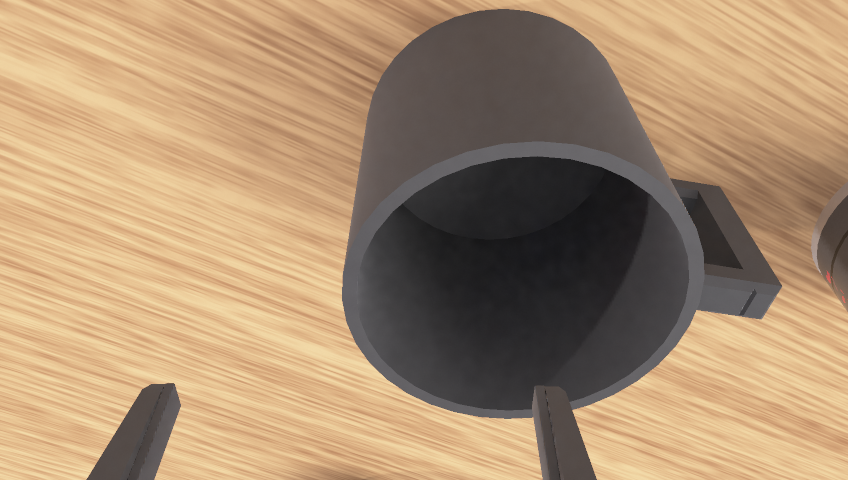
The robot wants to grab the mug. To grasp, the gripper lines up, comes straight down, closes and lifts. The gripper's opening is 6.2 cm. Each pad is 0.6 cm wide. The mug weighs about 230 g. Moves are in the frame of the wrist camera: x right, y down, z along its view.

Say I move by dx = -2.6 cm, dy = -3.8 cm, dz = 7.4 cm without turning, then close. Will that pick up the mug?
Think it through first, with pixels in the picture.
Open fingertips: [176, 200] and [399, 202]
Their height above the table: 4.7 cm
Way in: clear.
The fingers overlap it by 3.6 cm from their tips.
Width at the pads: 0.3 cm
Once gripped, the pads press on it head-on.
Weight: about 230 g
Center of mass: [522, 195], 4.7 cm horizontally from the middle of where it's gripped
The pads can hold that.
Answer: Yes

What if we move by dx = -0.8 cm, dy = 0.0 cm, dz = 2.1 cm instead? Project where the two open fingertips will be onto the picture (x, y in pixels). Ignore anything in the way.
[172, 372] and [475, 374]
